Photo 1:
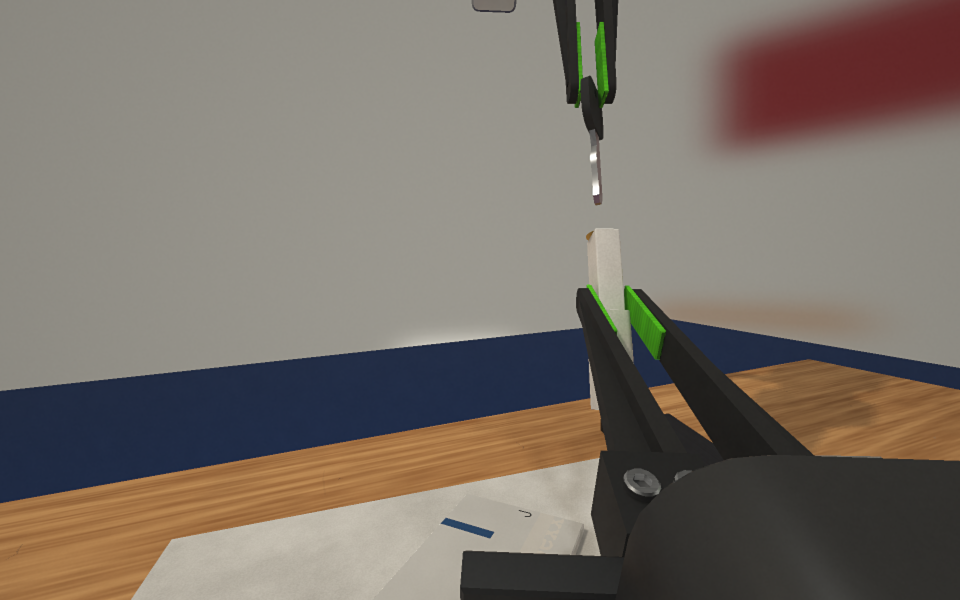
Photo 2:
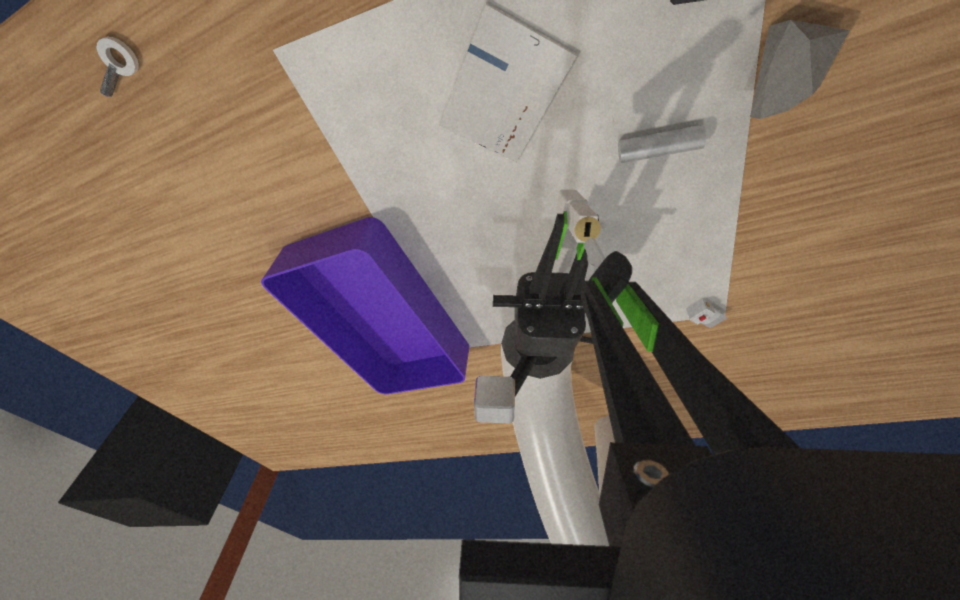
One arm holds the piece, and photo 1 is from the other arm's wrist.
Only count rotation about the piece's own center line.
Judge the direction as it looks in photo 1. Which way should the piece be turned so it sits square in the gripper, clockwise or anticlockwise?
Clockwise

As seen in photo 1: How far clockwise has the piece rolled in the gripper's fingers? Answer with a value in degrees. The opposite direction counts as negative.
-28

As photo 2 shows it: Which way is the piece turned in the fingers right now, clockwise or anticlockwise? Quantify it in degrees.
28 degrees clockwise

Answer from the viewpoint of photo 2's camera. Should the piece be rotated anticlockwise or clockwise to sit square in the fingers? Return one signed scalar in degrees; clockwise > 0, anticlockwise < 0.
-28
